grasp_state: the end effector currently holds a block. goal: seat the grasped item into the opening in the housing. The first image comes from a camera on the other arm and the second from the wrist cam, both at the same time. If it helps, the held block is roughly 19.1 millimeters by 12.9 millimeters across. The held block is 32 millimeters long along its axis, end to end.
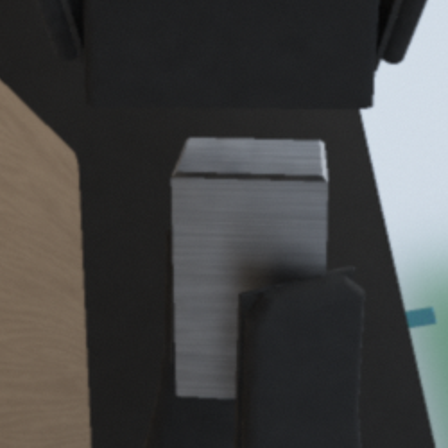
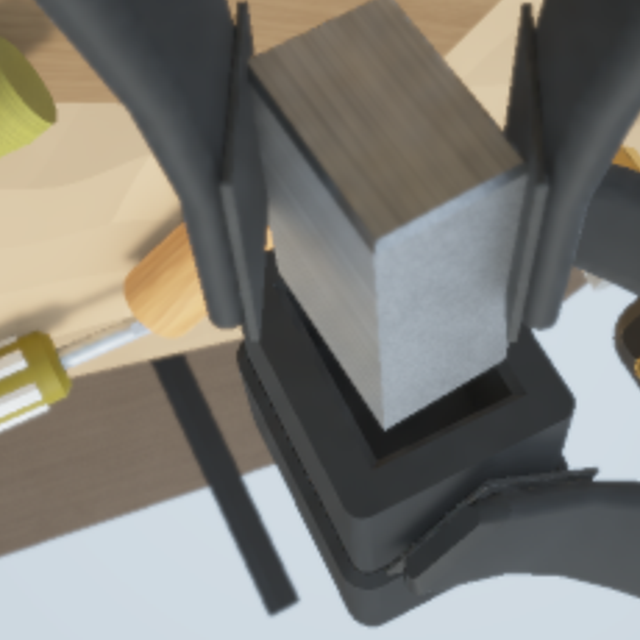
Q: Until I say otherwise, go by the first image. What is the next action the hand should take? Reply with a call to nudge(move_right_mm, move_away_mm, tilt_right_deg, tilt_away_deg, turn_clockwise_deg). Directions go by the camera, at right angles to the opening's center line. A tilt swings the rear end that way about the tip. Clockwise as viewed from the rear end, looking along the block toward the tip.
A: nudge(-2.9, -2.1, -1, -1, 5)

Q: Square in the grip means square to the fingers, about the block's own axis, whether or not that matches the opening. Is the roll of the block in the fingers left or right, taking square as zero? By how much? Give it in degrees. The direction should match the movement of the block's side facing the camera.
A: left, 32°
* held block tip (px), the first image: (252, 155)
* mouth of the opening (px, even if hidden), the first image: (230, 76)
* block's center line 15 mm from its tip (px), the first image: (252, 260)
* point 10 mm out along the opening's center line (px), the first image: (229, 153)
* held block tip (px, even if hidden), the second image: (389, 316)
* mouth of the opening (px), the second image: (396, 337)
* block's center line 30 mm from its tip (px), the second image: (381, 123)
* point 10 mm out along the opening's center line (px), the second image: (394, 289)
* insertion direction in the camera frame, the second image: [0.01, 0.51, 0.86]
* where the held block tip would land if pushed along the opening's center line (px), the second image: (391, 368)
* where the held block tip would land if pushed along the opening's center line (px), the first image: (253, 72)
